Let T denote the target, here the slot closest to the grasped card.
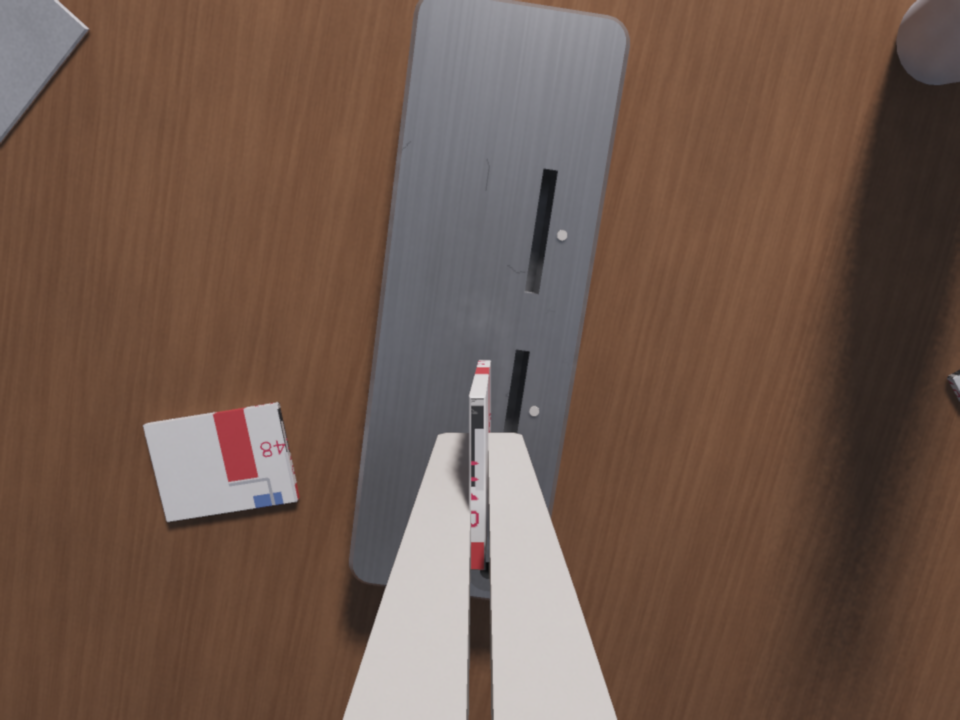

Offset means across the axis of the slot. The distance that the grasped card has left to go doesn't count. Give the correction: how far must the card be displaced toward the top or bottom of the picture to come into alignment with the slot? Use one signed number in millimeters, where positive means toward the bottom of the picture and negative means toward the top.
+0.7 mm

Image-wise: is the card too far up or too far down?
Too far up

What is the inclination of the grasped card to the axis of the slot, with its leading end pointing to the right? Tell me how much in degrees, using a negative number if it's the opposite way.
+3

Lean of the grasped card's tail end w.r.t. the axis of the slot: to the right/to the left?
left

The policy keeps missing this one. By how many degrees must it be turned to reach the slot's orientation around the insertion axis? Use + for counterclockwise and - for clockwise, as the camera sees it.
-8°

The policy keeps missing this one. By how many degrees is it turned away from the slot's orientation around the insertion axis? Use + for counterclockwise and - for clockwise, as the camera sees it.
8°
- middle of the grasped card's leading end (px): (484, 424)
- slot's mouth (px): (514, 408)
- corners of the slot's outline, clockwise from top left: (515, 349), (530, 351), (512, 465), (498, 463)
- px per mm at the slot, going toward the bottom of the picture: 4.6
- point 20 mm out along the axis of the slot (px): (521, 433)
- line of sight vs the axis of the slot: 13°

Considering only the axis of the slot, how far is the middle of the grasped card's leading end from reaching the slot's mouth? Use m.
Unclear from nearly end-on: roughly 0.0060 to 0.0200 m. A look from the side would help.
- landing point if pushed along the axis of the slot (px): (483, 405)
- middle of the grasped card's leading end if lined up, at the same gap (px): (519, 428)
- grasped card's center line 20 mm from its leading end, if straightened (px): (486, 457)
